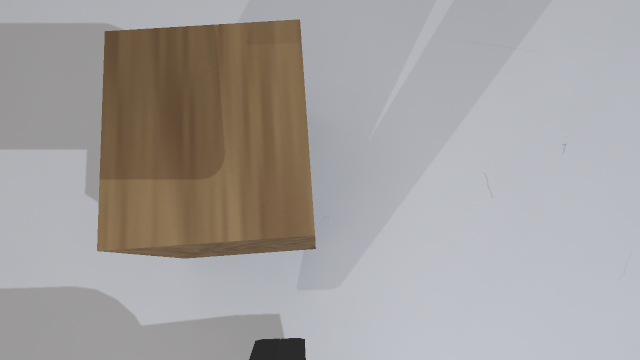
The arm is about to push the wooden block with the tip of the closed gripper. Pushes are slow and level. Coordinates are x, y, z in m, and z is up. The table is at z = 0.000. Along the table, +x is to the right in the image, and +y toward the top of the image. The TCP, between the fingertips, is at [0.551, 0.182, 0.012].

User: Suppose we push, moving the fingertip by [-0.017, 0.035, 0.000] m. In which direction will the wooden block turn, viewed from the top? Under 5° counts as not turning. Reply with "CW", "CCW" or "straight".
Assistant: CW

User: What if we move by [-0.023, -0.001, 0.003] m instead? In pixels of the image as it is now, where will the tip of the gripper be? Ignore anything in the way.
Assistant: [191, 354]

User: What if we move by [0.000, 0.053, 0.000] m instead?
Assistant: [284, 153]

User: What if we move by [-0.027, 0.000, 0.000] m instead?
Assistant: [180, 348]

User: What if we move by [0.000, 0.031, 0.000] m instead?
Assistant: [283, 231]
